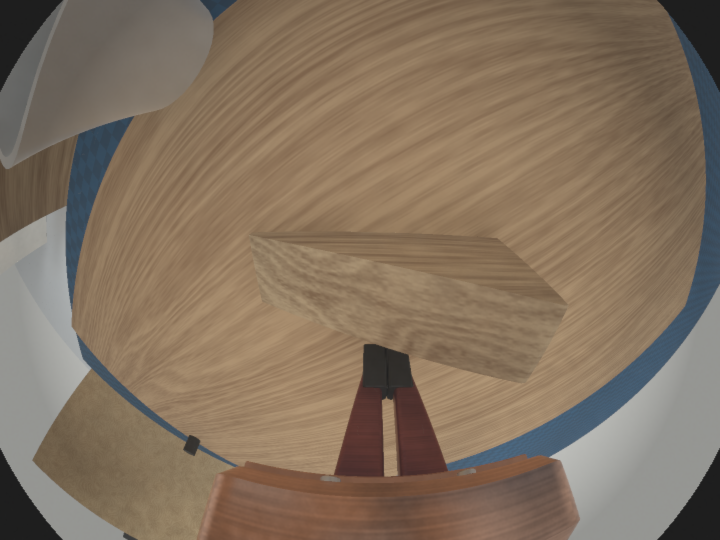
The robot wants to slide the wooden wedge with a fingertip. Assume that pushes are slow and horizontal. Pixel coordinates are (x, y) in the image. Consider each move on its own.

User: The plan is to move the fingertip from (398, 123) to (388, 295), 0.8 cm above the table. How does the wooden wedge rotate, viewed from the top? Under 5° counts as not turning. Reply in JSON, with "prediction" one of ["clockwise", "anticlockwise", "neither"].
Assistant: {"prediction": "anticlockwise"}

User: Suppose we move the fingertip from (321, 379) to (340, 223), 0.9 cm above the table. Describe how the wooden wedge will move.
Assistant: It slides, and turns clockwise by about 45° (seen from above).

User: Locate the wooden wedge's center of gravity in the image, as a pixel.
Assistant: (419, 292)

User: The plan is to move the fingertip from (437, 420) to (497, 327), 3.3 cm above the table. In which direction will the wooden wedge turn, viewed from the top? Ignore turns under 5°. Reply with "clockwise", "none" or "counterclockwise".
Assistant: counterclockwise

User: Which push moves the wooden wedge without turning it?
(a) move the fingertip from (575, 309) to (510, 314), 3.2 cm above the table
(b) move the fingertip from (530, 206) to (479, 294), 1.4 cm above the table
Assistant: (a)

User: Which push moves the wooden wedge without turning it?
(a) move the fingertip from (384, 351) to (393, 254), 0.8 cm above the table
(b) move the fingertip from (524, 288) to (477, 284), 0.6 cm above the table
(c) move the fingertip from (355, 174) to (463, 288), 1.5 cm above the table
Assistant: (b)

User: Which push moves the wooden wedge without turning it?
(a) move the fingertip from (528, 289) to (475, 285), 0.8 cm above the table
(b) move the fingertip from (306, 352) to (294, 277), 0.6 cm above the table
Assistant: (a)

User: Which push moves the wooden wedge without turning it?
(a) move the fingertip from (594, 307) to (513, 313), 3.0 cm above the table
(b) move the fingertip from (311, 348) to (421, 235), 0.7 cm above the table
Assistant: (a)
